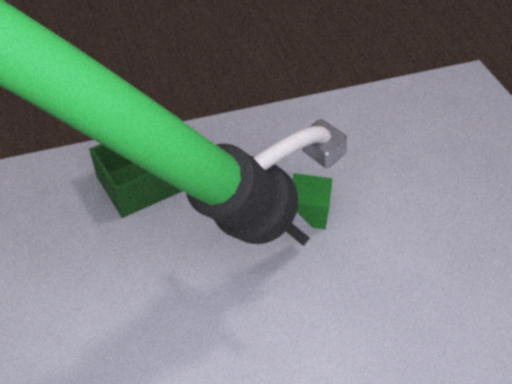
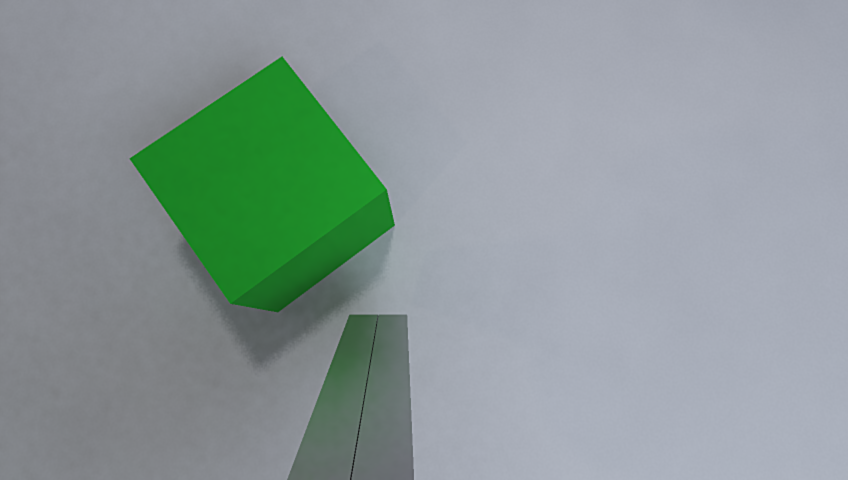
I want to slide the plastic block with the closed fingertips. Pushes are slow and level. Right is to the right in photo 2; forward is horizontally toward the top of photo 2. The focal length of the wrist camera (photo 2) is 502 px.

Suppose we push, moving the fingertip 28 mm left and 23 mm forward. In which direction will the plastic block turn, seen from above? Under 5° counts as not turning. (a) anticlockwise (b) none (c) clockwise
c
